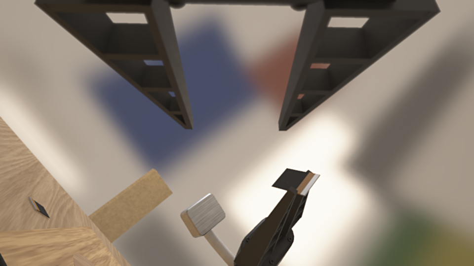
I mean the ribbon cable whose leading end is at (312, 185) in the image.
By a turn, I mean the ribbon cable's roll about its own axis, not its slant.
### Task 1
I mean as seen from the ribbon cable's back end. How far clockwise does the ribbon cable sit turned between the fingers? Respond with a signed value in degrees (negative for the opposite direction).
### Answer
12
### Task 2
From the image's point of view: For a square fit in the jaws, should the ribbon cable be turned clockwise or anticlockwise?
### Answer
clockwise
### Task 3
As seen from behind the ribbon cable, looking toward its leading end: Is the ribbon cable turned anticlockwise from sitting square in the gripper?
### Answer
no
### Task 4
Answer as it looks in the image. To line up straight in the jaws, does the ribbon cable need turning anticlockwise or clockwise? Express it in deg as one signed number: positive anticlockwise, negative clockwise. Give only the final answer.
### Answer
-12
